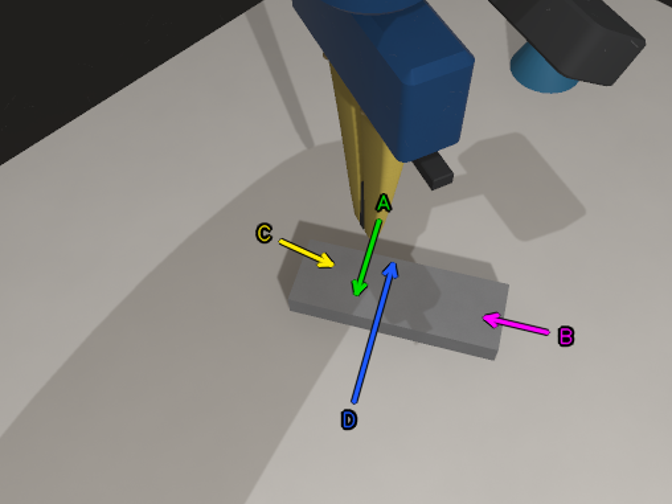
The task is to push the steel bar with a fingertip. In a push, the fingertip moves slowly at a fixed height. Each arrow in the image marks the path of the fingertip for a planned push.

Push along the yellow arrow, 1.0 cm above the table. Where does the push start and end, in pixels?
From (281, 241) to (331, 264)

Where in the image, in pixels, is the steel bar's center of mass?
(398, 297)

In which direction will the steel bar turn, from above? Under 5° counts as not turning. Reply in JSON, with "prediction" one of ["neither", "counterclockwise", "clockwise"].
{"prediction": "neither"}
